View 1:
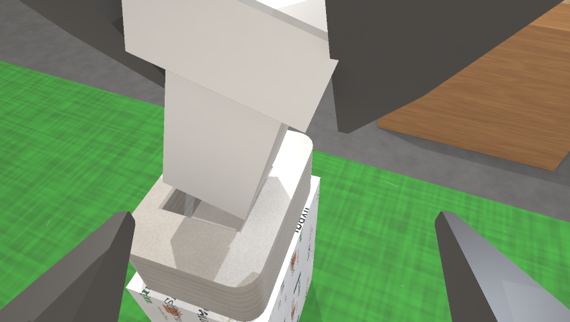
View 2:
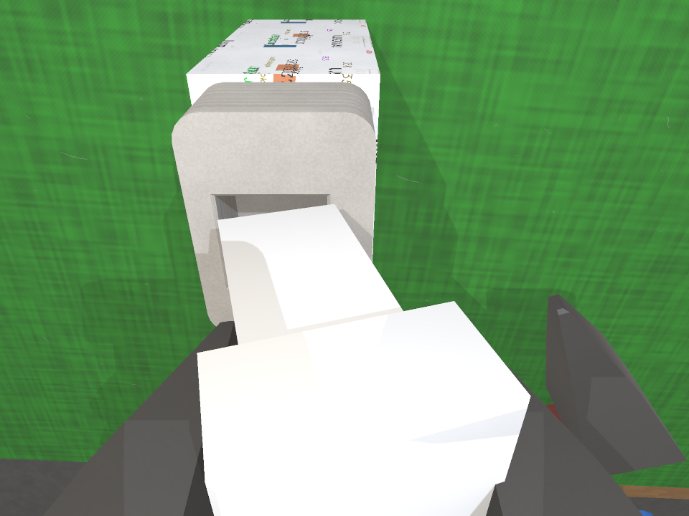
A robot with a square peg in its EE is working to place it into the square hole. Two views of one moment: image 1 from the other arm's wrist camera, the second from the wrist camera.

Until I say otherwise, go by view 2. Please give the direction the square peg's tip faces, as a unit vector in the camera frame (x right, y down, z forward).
[-0.29, -0.52, 0.81]
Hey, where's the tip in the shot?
[282, 261]
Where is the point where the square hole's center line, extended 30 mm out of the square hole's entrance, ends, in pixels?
[261, 307]
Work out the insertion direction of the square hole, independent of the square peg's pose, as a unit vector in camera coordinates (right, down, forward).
[0.00, -0.56, 0.83]
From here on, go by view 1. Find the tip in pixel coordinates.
[223, 169]
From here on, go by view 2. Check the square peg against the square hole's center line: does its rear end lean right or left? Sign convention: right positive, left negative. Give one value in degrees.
16
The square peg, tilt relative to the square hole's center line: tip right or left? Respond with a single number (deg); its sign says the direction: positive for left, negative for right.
16
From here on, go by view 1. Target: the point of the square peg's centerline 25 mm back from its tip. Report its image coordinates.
[233, 125]
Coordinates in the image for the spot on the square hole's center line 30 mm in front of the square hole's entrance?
[205, 131]
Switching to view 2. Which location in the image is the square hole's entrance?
[275, 244]
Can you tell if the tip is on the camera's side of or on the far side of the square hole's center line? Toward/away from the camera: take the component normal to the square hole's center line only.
Camera's side
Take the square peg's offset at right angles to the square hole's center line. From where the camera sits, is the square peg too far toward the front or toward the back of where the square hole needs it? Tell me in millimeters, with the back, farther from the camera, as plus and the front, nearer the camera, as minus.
-1.8 mm
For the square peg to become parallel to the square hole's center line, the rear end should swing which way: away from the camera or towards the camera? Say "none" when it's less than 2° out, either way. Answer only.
Away
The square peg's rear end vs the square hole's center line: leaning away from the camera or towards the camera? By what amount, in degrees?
5° towards
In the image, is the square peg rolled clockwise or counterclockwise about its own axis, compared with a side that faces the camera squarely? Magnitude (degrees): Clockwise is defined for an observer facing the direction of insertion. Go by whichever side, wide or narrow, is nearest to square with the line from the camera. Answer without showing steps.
12° clockwise
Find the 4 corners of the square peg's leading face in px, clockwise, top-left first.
[217, 220], [334, 203], [335, 295], [233, 314]
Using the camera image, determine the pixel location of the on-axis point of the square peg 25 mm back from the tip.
[300, 313]
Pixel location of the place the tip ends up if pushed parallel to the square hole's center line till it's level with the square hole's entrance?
[285, 242]
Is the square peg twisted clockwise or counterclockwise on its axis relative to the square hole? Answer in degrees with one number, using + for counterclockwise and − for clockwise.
0
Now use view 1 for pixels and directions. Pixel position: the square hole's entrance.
[218, 186]
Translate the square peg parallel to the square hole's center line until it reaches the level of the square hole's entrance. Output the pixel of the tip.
[226, 186]
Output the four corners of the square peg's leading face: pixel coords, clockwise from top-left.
[204, 126], [275, 159], [244, 220], [162, 182]
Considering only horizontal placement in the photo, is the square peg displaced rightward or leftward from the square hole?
It's displaced rightward.
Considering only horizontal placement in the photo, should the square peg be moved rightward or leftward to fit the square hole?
It should be moved leftward.
